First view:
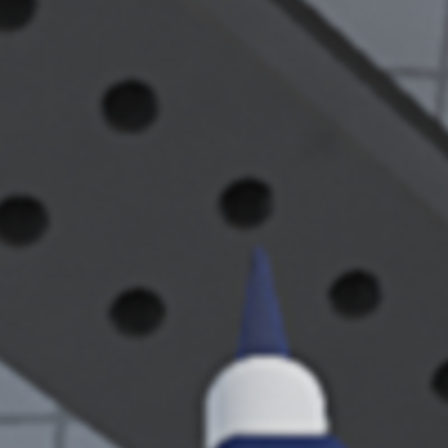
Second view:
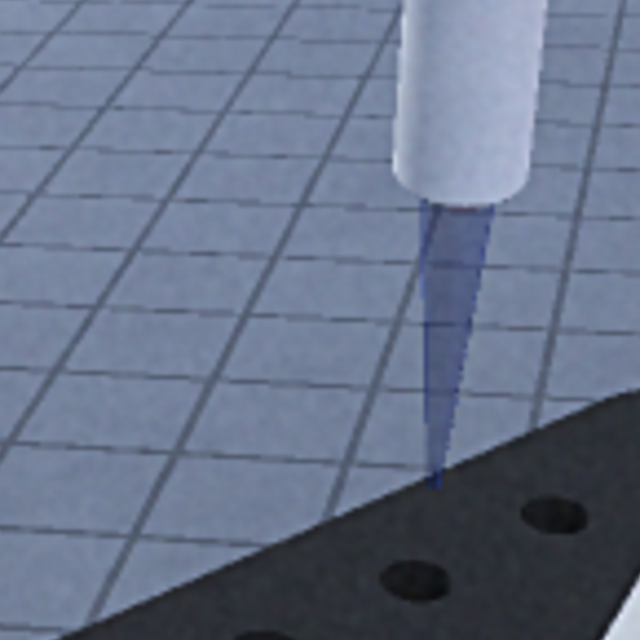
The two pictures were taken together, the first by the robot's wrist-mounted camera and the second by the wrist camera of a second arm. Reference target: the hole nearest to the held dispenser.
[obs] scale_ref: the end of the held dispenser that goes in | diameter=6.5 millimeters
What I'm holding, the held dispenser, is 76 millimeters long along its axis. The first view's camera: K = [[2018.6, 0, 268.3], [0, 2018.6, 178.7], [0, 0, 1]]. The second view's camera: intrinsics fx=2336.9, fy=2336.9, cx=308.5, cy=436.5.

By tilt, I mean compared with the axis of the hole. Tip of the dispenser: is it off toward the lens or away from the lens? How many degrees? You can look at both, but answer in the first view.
Away from the lens, 3°
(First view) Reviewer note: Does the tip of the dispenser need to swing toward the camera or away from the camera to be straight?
The tip needs to swing 3° toward the camera.
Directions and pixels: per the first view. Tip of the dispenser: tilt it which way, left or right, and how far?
8° to the left
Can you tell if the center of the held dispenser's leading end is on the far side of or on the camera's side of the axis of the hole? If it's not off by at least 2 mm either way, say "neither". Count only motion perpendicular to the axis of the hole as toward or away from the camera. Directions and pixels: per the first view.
neither
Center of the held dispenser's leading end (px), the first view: (258, 250)
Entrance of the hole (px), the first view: (246, 204)
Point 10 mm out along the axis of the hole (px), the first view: (260, 240)
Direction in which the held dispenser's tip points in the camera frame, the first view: [-0.02, -0.41, 0.91]
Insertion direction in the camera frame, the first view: [-0.17, -0.41, 0.90]
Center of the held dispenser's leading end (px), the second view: (433, 485)
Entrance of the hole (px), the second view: (416, 580)
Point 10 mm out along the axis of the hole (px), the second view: (424, 492)
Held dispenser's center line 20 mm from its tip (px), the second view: (448, 310)
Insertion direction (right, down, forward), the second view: [-0.05, 0.85, 0.52]
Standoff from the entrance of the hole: 11.1 mm
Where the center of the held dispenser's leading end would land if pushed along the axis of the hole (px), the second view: (424, 583)
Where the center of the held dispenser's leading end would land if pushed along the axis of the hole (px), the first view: (243, 209)
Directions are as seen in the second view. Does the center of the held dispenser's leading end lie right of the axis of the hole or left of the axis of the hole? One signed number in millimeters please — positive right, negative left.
0.7
